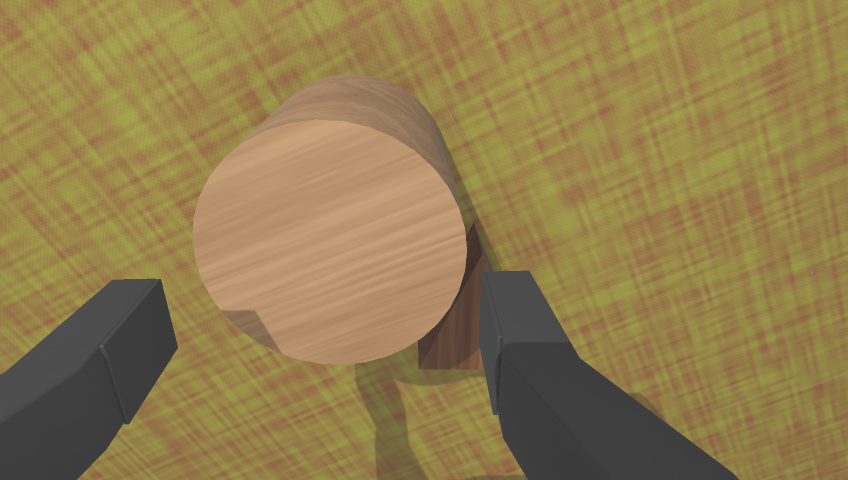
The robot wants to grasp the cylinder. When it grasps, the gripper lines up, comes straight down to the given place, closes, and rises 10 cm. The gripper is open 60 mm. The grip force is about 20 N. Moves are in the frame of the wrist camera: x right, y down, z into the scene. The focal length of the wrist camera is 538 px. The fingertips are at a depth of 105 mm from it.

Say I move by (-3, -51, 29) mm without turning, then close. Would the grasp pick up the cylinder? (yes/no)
no
